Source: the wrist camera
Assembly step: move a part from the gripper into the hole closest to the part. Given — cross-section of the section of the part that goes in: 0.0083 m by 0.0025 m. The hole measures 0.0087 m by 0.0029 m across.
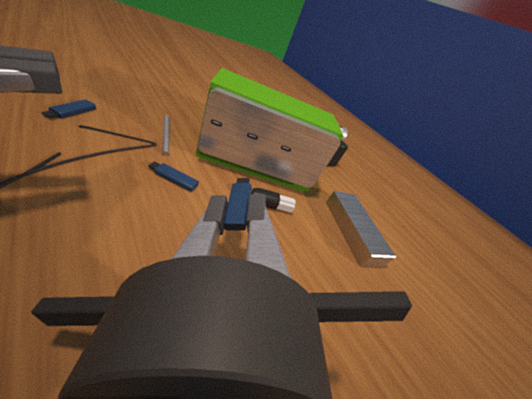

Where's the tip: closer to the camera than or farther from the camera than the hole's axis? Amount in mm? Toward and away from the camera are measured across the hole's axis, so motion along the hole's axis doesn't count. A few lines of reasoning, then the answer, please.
Tip at [243, 179], hole at [252, 136]
Gap along the axis ≈ 63.3 mm
Pushed straight in, it lands at [251, 135]
Its miss has a component of 0.5 px closer to the camera
Scale that way ≈ 1.09 px/mm
Offset = 0.5 / 1.09 = 0.5 mm
Final answer: 0.5 mm closer
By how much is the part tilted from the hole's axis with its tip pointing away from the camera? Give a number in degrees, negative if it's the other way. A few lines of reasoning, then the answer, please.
Tip at [243, 179]
30 mm back along its center line: [237, 213]
If it were straight, that would be at [237, 211]
The difference has a component of 2.2 px farther from the camera
At about 1.31 px/mm, that's 2.2 / 1.31 = 1.7 mm
Its back end leans asin(1.7 / 30) = 3° that way, so its tip points closer to the camera
Final answer: -3
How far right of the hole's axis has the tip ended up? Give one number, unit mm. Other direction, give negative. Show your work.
Tip at [243, 179], hole at [252, 136]
Gap along the axis ≈ 63.3 mm
Pushed straight in, it lands at [251, 135]
Its miss has a component of 1.2 px left
Scale that way ≈ 1.18 px/mm
Offset = 1.2 / 1.18 = 1.0 mm
Final answer: -1.0
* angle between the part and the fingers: 8°
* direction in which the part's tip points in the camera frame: [0.05, -0.69, 0.72]
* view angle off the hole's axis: 26°
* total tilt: 3°
